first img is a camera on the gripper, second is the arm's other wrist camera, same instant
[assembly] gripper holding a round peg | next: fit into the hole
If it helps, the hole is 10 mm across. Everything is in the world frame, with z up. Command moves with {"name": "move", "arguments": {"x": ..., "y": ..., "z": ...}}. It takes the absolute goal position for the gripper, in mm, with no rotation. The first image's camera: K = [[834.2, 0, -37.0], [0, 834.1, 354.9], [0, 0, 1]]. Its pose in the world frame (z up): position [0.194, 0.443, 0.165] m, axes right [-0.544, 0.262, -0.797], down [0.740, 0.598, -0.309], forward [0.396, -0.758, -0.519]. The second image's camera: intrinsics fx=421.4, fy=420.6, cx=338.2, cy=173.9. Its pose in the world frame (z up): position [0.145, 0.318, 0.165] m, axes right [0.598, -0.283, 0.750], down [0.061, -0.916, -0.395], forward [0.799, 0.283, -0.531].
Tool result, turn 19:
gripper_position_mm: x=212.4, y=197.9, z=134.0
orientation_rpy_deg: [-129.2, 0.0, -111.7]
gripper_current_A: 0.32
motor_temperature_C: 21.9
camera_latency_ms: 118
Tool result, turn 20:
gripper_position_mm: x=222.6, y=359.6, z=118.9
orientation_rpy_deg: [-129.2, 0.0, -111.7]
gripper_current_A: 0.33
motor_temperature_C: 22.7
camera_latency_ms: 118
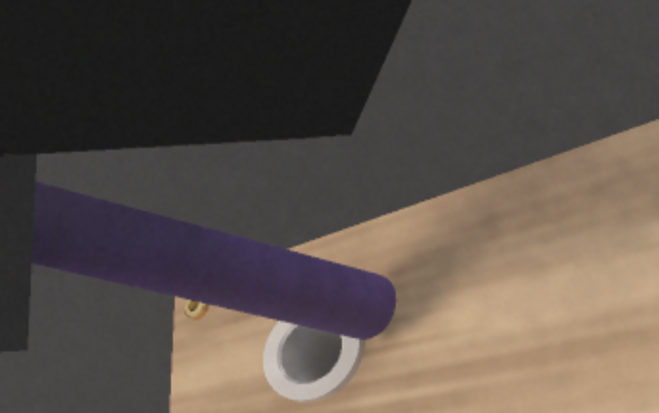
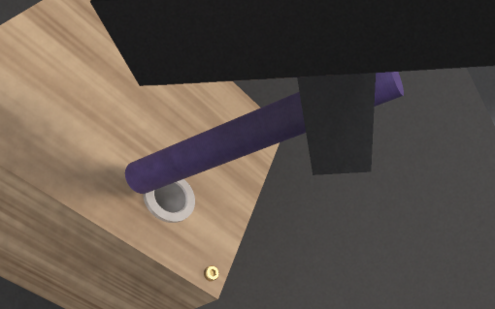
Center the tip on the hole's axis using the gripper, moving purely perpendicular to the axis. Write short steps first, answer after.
Now at x=222.6, y=359.6, z=118.9
Move by x=10.3, y=-4.2, z=0.0
x: 222.6 + 10.3 = 232.9
y: 359.6 - 4.2 = 355.4
z: 118.9 + 0.0 = 118.9
Final answer: {"name": "move", "arguments": {"x": 232.9, "y": 355.4, "z": 118.9}}
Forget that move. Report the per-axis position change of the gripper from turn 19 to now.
x=10.2, y=161.7, z=-15.1
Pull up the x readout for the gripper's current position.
222.6 mm
